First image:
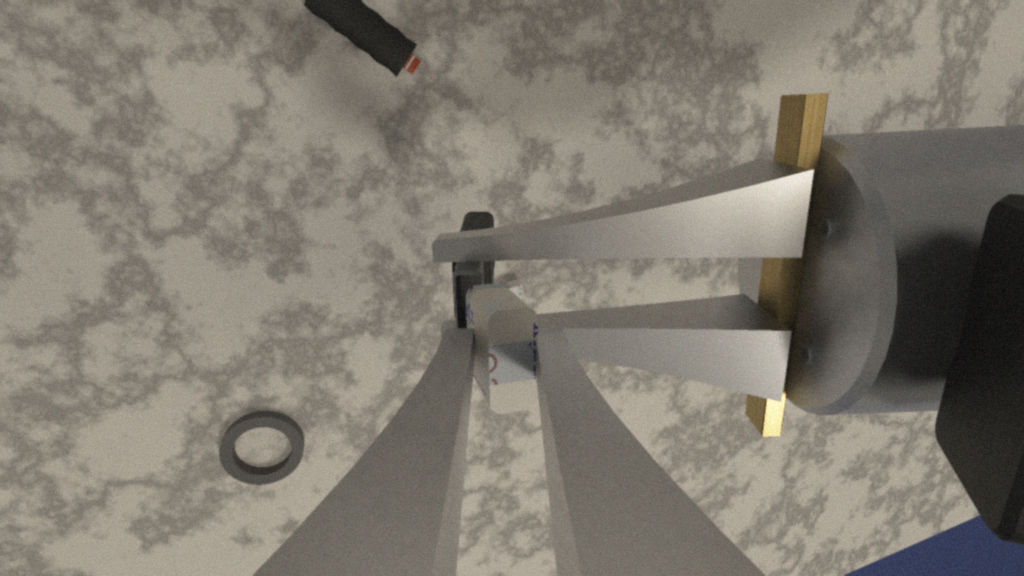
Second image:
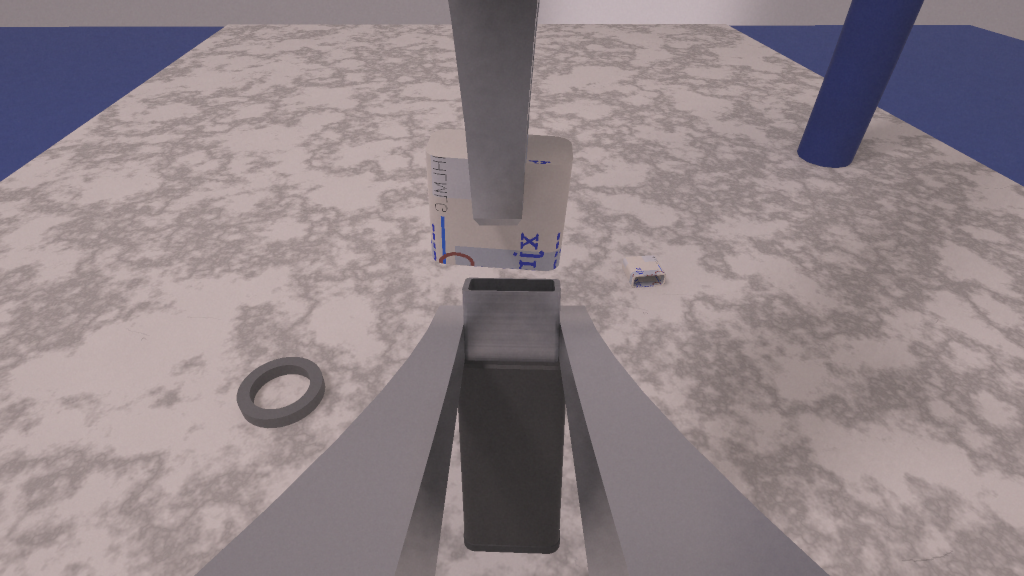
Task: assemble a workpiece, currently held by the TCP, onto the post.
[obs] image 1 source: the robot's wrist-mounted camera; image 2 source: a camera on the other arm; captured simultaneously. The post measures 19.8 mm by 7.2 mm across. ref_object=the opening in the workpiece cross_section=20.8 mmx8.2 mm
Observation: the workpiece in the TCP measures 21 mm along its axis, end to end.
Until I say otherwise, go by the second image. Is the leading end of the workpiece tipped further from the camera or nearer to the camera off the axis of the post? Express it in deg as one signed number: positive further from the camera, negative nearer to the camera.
17
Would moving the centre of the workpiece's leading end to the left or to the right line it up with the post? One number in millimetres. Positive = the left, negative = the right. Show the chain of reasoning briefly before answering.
Leading end at [496, 251], post at [511, 284]
Gap along the axis ≈ 9.1 mm
Pushed straight on, it lands at [497, 295]
Its miss has a component of 14.7 px to the left
Scale that way ≈ 5.0 px/mm
Offset = 14.7 / 5.0 = 2.9 mm
Answer: -2.9
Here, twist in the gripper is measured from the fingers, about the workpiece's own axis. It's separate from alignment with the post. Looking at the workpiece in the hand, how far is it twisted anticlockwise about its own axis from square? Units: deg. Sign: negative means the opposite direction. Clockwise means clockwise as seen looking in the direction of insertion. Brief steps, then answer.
Across its leading end, its midline runs from [434, 246] to [558, 255]
Square in the fingers, that would run from [434, 246] to [558, 256]
So it's rolled about 1° anticlockwise
Answer: 1
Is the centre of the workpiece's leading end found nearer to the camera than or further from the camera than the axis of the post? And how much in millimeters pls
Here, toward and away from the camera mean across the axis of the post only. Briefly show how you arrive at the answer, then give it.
The second image: leading end at [496, 251], post at [511, 284]
The first image: leading end at [488, 329], post at [468, 306]
Let g be the gap along the axis, d the offset away from the second image's camera, and s the offset to the right in the second image
s ≈ -2.9 mm
In the second image it looks 6.3 mm out along the axis: 0.92 g + 0.39 d + 0.01 s = 6.3
In the first image it looks 5.8 mm across the axis (right is positive): -0.97 d - 0.25 s = 5.8
Solving: g = 9.1 mm, d = -5.2 mm
Answer: nearer, 5.2 mm
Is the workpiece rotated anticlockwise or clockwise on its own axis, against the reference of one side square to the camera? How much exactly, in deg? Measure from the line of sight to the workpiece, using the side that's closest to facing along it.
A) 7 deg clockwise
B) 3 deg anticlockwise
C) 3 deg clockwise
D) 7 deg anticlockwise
C
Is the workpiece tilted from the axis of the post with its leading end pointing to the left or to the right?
left
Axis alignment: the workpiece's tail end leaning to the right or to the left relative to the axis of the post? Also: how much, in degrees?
right, 3 deg
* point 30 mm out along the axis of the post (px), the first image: [459, 359]
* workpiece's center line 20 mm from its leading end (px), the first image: [512, 360]
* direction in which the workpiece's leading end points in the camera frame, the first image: [-0.30, -0.25, 0.92]
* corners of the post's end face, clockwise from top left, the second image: [465, 277], [559, 278], [561, 292], [461, 291]
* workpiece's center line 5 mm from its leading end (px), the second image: [497, 228]
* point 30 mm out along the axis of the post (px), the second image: [511, 132]
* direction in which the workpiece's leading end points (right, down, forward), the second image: [-0.05, 0.77, 0.64]
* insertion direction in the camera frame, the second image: [0.00, 0.92, 0.39]
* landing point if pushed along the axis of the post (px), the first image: [489, 315]
